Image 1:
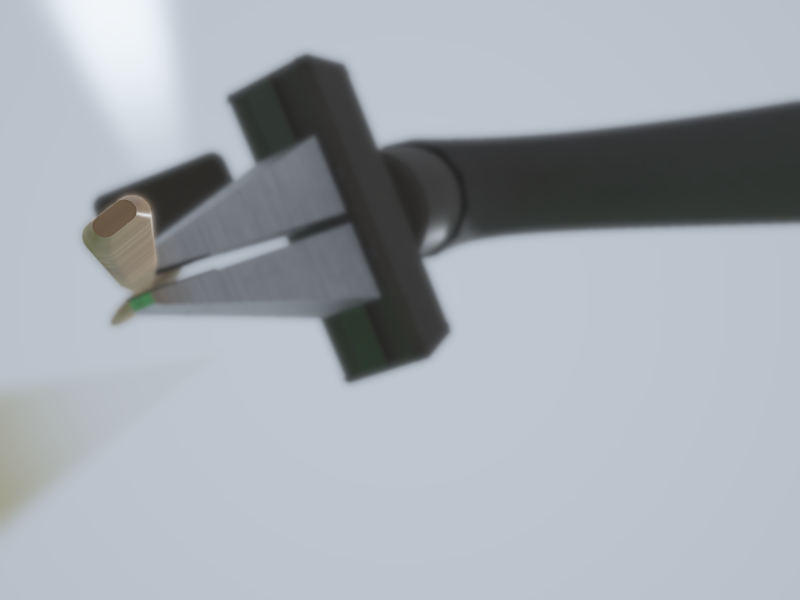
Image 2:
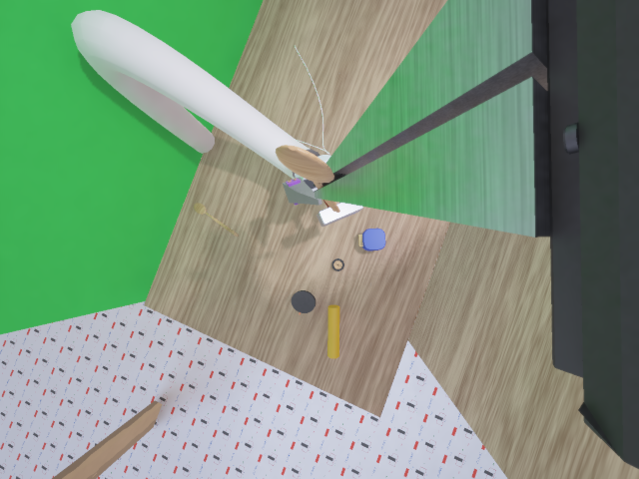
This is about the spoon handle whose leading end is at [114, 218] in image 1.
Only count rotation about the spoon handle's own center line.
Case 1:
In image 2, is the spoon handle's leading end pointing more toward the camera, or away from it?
away
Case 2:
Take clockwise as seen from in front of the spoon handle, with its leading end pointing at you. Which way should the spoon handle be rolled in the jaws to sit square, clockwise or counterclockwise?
clockwise
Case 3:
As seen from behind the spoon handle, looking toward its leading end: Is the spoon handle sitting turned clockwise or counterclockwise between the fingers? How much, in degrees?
19° clockwise
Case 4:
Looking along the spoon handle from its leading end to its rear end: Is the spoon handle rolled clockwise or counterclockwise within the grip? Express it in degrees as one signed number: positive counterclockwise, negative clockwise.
19
